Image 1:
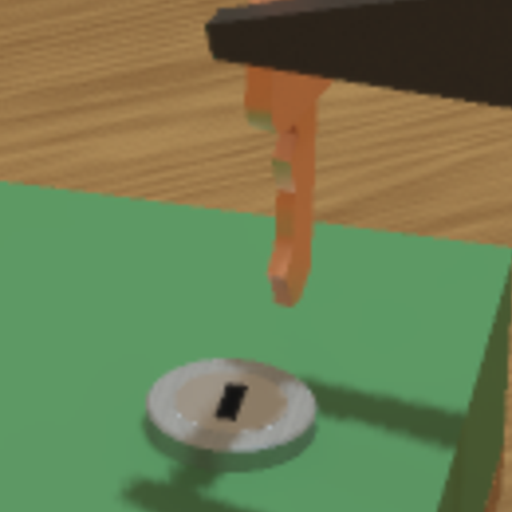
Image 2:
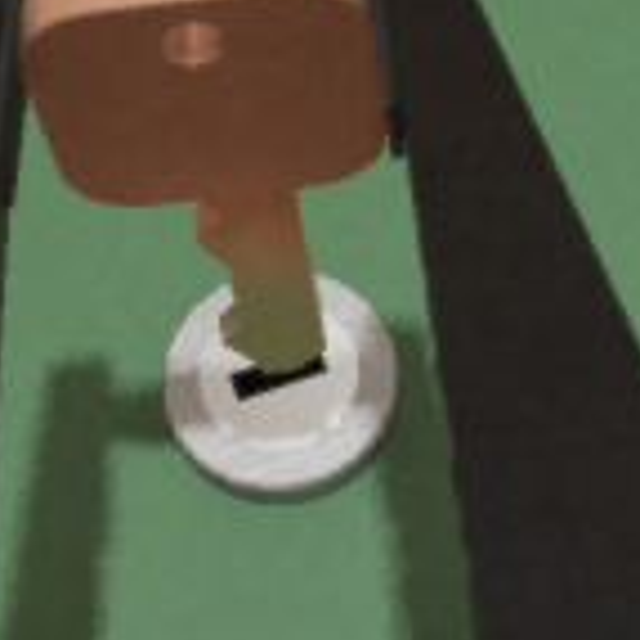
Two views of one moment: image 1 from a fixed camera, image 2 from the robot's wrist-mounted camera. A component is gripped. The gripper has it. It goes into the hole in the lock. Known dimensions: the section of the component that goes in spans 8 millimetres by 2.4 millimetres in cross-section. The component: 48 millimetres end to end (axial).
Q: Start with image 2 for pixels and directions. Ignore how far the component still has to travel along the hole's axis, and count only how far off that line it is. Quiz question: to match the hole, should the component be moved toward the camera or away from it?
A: Away from it

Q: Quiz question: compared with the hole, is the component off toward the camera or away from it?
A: Toward it

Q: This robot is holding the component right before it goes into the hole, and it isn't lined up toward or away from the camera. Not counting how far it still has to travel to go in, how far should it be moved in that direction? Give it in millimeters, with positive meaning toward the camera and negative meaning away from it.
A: -6.6 mm

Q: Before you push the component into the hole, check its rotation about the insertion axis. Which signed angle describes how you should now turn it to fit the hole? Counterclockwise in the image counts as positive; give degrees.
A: +13°
